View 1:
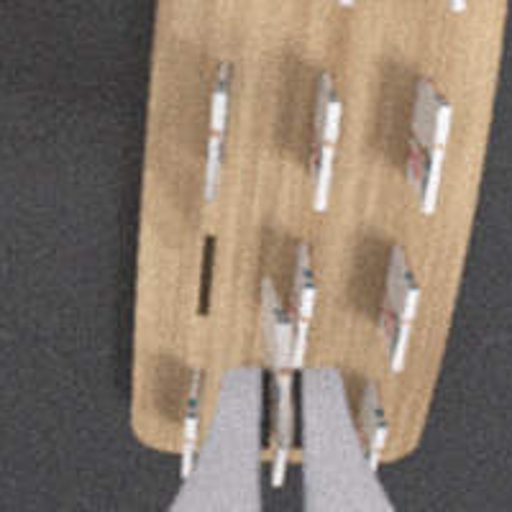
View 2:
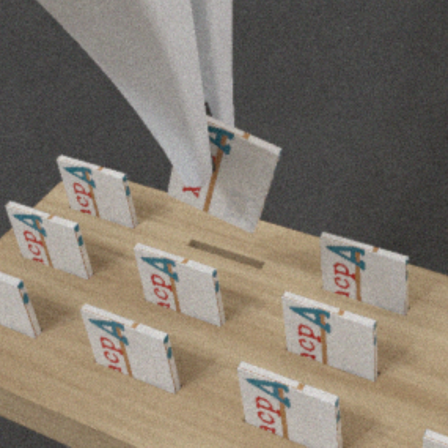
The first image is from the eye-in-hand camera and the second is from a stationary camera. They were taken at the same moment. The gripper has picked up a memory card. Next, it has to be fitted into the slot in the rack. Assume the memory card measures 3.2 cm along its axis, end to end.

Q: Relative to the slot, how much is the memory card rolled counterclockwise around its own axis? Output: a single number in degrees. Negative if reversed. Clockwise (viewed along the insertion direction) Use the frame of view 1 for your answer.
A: +6

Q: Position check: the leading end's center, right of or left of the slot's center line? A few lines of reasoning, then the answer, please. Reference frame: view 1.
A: Leading end at [268, 332], slot at [206, 277]
Gap along the axis ≈ 31.1 mm
Pushed straight in, it lands at [268, 256]
Its miss has a component of 60.4 px right
Scale that way ≈ 4.35 px/mm
Offset = 60.4 / 4.35 = 13.9 mm
Final answer: right

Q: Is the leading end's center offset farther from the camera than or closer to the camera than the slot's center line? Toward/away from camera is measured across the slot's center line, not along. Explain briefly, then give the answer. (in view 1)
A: View 1: leading end at [268, 332], slot at [206, 277]
View 2: leading end at [211, 211], slot at [225, 253]
Let g be the gap along the axis, d the offset away from view 1's camera, and s the offset to the right in view 1
s ≈ 13.9 mm
In view 1 it looks 9.8 mm out along the axis: 0.55 g + 0.83 d - 0.06 s = 9.8
In view 2 it looks -1.8 mm across the axis (right is positive): -0.81 d - 0.58 s = -1.8
Solving: g = 31.0 mm, d = -7.7 mm
Final answer: closer

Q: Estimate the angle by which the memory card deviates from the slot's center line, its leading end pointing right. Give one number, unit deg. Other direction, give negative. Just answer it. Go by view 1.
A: -3

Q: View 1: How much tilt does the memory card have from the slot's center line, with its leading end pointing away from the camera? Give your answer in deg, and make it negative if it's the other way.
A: +20

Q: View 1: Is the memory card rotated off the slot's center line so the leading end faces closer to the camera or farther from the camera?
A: farther
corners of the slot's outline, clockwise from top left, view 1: [203, 234], [215, 236], [208, 316], [196, 315]
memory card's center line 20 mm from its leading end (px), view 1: [278, 364]
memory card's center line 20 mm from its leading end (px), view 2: [224, 162]
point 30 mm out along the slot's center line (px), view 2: [213, 173]
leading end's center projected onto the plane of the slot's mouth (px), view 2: [225, 295]
